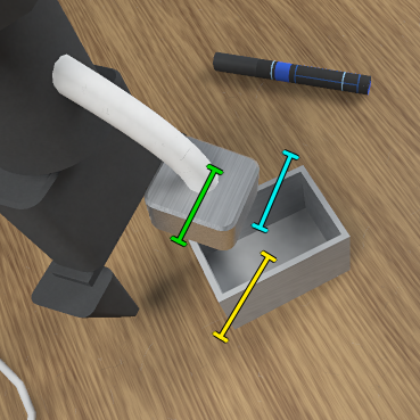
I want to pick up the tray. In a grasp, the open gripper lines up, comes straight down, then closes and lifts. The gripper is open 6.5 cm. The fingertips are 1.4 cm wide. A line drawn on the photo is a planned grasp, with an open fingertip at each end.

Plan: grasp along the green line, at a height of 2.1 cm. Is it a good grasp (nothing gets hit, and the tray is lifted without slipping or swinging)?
No
